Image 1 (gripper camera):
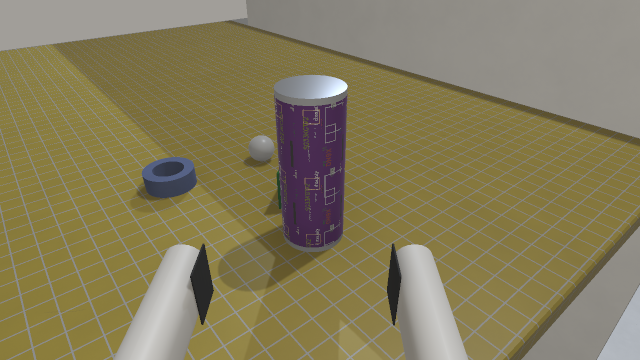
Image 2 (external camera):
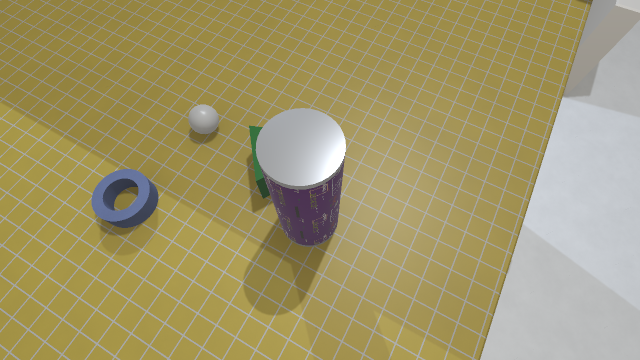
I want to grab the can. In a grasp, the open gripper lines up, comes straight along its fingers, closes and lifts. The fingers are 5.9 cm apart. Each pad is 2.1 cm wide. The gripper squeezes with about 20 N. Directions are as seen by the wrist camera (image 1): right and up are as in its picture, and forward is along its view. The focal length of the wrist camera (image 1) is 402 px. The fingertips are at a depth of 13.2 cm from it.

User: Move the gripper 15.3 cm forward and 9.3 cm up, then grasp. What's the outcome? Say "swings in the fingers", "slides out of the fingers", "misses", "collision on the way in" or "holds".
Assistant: holds

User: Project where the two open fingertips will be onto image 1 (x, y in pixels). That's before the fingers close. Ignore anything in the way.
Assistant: (269, 89) and (352, 89)

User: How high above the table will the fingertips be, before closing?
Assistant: 13.3 cm
